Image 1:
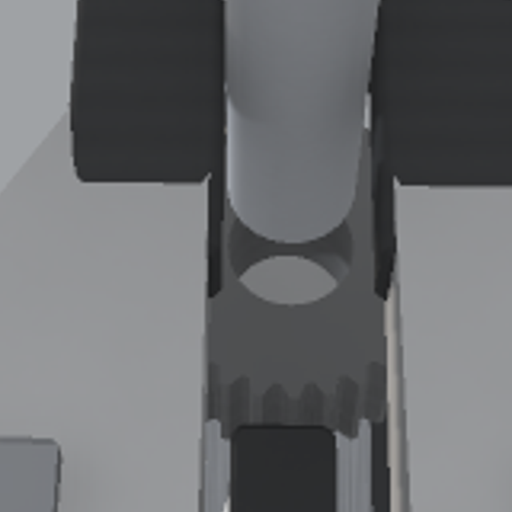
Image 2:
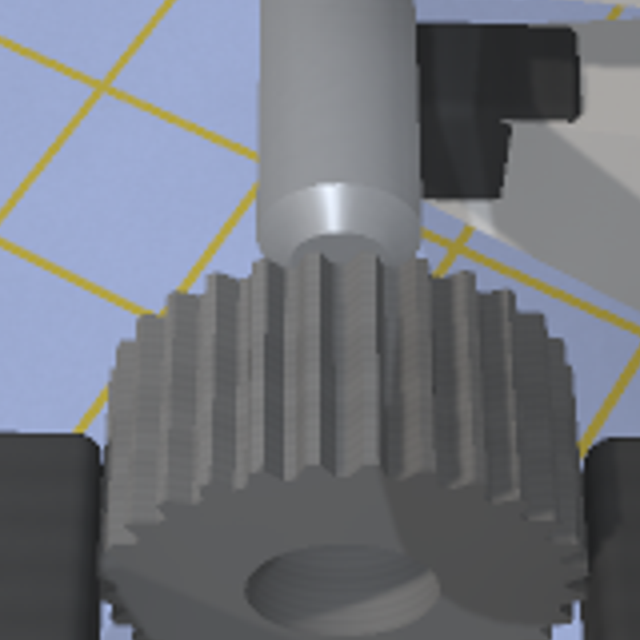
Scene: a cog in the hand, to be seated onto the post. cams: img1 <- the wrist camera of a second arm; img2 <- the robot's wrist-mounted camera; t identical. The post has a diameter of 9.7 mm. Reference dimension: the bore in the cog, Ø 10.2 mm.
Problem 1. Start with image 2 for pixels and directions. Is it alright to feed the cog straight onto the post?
Yes. It's lined up and straight, so push it straight on.
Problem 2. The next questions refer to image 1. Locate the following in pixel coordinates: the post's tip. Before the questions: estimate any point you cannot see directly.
(290, 196)
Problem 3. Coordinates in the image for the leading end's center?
(290, 246)
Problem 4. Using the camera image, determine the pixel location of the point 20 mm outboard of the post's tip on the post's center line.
(284, 302)
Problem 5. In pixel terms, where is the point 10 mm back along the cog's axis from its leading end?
(287, 296)
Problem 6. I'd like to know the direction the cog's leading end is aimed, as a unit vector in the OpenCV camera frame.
[0.01, -0.56, -0.83]
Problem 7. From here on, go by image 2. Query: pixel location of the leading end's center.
(340, 391)
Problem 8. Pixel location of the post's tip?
(339, 263)
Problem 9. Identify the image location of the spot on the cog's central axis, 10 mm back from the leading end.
(341, 548)
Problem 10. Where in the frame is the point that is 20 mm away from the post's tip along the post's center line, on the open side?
(342, 566)
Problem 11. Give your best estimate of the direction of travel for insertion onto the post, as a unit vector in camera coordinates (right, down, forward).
[0.01, -0.85, 0.52]
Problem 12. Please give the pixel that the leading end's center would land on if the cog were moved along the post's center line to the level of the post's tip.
(339, 265)
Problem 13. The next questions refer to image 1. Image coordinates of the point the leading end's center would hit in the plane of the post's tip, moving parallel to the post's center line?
(293, 196)
